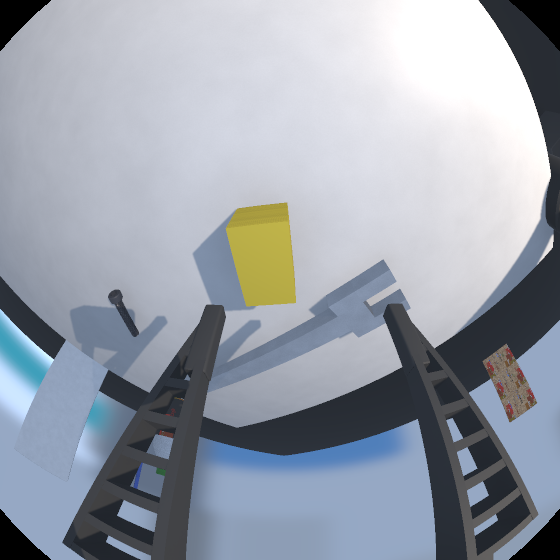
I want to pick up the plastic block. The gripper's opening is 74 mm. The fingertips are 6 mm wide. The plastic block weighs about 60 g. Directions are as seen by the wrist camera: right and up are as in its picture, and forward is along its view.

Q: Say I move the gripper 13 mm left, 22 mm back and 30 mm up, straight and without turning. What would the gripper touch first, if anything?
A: Nothing

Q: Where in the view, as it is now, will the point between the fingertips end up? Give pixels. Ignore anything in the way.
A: [277, 233]

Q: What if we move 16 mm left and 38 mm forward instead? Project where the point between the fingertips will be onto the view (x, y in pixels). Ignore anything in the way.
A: [273, 303]

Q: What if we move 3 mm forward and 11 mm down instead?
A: [306, 334]
